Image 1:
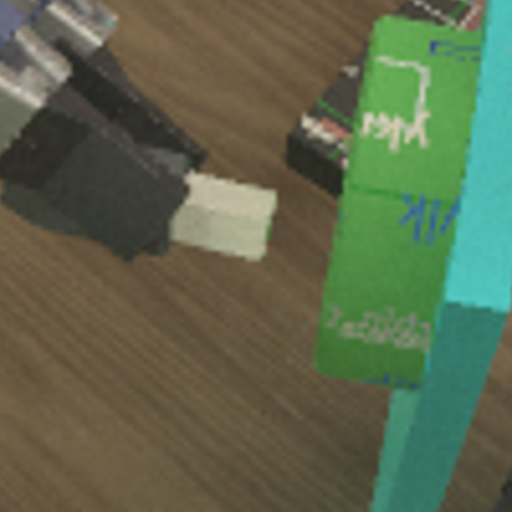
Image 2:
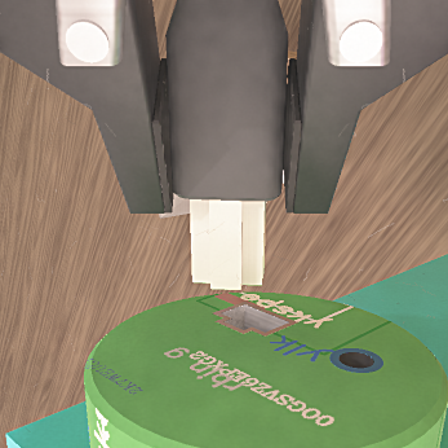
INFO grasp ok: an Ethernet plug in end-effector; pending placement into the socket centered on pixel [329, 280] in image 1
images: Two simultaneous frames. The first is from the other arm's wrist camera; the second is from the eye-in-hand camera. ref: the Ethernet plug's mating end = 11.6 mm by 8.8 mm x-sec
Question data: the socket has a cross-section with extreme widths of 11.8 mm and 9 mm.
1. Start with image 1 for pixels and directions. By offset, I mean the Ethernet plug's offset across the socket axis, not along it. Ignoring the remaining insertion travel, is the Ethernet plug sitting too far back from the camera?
No.
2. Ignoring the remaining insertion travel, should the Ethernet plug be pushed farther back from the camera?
Yes.
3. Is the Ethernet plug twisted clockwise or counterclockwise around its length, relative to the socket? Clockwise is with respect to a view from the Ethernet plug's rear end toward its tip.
Counterclockwise
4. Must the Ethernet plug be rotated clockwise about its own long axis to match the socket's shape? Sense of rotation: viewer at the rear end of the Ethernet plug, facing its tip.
Yes
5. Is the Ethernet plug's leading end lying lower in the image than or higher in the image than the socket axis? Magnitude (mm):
6 mm higher
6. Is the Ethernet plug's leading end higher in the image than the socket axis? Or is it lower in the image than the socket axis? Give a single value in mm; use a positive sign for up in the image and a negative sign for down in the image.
6
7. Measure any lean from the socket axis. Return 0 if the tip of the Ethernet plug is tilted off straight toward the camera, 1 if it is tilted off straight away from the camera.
1
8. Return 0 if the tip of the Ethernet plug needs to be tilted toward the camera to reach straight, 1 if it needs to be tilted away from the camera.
0
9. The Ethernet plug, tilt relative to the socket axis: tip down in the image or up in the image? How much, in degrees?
3° down
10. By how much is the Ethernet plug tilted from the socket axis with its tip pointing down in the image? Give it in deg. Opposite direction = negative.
3
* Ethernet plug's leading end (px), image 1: x=268, y=229
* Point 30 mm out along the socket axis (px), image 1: x=151, y=247
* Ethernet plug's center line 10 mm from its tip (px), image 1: x=208, y=214
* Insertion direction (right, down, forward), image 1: [0.97, 0.17, -0.14]
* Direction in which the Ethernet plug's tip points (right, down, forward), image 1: [0.97, 0.23, -0.11]
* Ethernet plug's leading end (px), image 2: x=229, y=277
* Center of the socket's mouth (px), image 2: x=254, y=318
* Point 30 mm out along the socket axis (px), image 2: x=260, y=155
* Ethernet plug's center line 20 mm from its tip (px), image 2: x=229, y=157
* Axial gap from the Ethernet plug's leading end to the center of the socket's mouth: 11 mm
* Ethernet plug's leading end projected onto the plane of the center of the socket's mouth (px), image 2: x=228, y=335
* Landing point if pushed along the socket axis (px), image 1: x=336, y=241
